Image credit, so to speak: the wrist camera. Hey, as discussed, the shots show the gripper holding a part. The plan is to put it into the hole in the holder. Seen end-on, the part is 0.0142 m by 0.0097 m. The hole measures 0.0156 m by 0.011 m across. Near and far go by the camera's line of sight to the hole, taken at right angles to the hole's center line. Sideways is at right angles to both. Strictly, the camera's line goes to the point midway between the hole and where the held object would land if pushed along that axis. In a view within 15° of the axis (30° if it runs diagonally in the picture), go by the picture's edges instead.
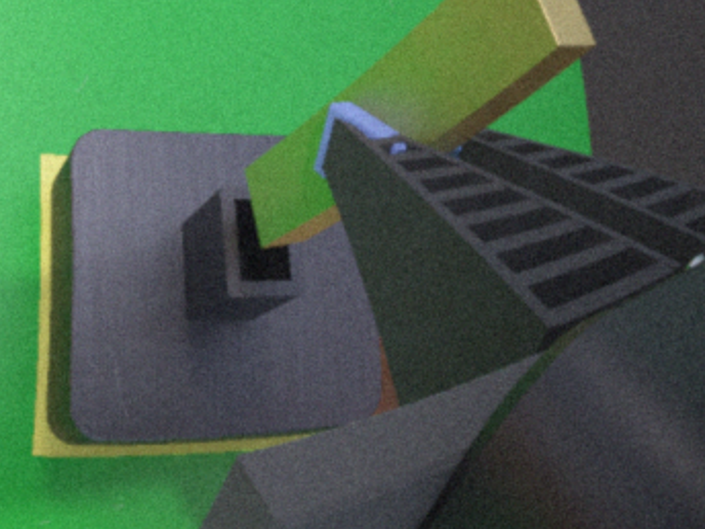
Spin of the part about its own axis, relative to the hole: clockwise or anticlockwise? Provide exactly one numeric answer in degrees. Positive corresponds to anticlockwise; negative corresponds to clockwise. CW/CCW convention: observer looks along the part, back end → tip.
8.2
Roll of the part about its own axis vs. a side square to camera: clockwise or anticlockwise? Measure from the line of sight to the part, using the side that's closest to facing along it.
clockwise
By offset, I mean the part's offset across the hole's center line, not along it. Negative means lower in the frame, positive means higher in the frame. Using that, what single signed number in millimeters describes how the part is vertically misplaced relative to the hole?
+4 mm
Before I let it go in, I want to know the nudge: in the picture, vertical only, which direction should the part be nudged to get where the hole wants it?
Down
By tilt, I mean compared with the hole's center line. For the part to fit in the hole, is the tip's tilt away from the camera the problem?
No
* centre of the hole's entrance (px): [263, 239]
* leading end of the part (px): [274, 205]
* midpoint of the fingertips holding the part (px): [364, 133]
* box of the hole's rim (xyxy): [233, 199, 291, 281]
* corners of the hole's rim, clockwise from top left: [233, 199], [283, 199], [291, 280], [240, 281]
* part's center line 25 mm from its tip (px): [360, 146]
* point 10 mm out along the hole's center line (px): [288, 221]
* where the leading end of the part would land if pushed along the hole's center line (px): [253, 221]
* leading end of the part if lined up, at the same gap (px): [283, 224]
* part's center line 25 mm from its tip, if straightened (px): [344, 146]
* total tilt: 7.7 degrees
